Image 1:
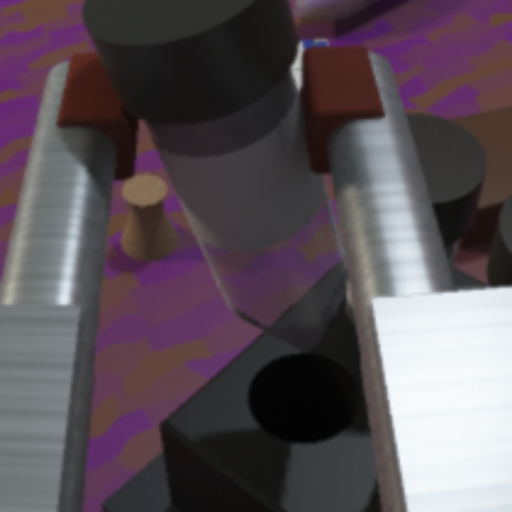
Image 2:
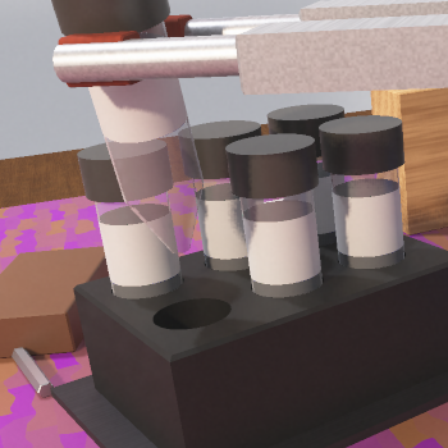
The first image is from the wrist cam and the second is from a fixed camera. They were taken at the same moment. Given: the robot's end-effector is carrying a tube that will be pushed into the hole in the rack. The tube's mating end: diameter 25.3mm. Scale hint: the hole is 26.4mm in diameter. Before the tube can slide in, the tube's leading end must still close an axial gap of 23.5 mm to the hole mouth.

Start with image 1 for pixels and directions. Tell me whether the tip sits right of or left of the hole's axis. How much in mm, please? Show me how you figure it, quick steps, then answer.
Tip at [307, 338], hole at [303, 397]
Gap along the axis ≈ 23.5 mm
Pushed straight in, it lands at [302, 396]
Its miss has a component of 1.7 px left
Scale that way ≈ 4.26 px/mm
Offset = 1.7 / 4.26 = 0.4 mm
So: Left, 0.4 mm

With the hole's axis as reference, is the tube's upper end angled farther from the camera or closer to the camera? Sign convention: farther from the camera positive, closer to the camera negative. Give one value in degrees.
-3

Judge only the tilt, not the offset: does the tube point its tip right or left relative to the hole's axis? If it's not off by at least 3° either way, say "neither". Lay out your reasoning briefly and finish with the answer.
Tip at [307, 338]
50 mm back along its center line: [249, 180]
If it were straight, that would be at [319, 167]
The difference has a component of 69.4 px left
At about 5.67 px/mm, that's 69.4 / 5.67 = 12.2 mm
Its upper end leans asin(12.2 / 50) = 14° that way, so its tip points right
So: Right
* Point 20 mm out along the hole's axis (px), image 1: [308, 348]
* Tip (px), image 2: [180, 248]
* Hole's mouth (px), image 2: [192, 313]
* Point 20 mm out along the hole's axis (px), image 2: [182, 258]
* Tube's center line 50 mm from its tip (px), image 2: [141, 108]
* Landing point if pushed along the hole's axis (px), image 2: [191, 313]

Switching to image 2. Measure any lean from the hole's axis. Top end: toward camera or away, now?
toward

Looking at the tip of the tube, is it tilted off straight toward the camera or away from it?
Away
